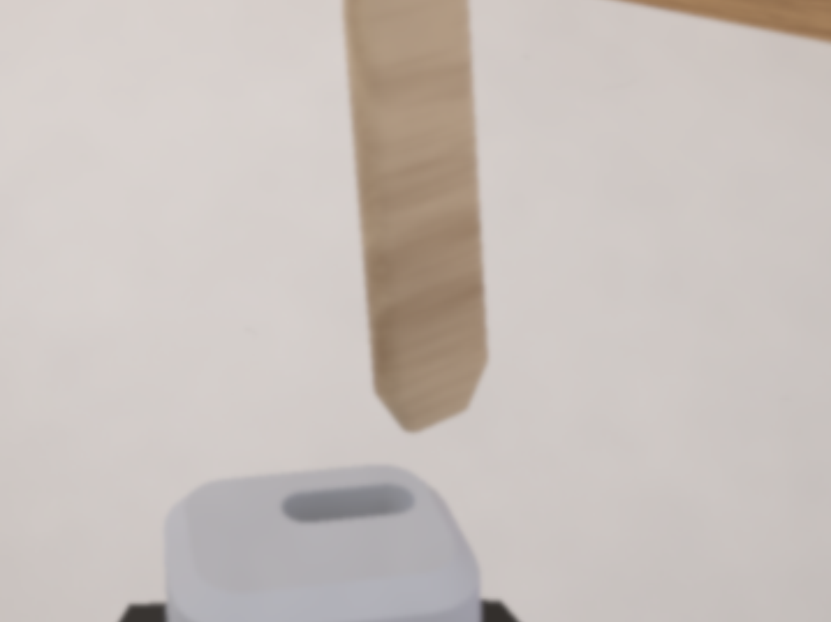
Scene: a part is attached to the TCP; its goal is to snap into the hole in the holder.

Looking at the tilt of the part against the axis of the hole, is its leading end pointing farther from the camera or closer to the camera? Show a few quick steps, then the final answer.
Leading end at [434, 415]
30 mm back along its center line: [411, 79]
If it were straight, that would be at [436, 72]
The difference has a component of 6.1 px closer to the camera
At about 2.83 px/mm, that's 6.1 / 2.83 = 2.2 mm
Its rear end leans asin(2.2 / 30) = 4° that way, so its leading end points farther from the camera
Answer: Farther
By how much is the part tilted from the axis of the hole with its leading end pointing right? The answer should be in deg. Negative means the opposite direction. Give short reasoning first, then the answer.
Leading end at [434, 415]
30 mm back along its center line: [411, 79]
If it were straight, that would be at [436, 72]
The difference has a component of 26.1 px left
At about 12.78 px/mm, that's 26.1 / 12.78 = 2.0 mm
Its rear end leans asin(2.0 / 30) = 4° that way, so its leading end points right
Answer: +4
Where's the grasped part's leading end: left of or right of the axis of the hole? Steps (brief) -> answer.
Leading end at [434, 415], hole at [348, 502]
Gap along the axis ≈ 11.0 mm
Pushed straight in, it lands at [433, 532]
Its miss has a component of 85.8 px right
Scale that way ≈ 11.43 px/mm
Offset = 85.8 / 11.43 = 7.5 mm
Answer: Right
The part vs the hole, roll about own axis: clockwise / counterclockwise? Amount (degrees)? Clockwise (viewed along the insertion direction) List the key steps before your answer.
Across its leading end, its midline runs from [402, 429] to [465, 401]
Matched to the hole, that would run from [396, 422] to [472, 409]
So it's rolled about 20° counterclockwise
Answer: Counterclockwise, 20°
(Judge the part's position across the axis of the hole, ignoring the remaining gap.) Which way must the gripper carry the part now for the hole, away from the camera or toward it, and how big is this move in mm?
Away from the camera, 3.2 mm.
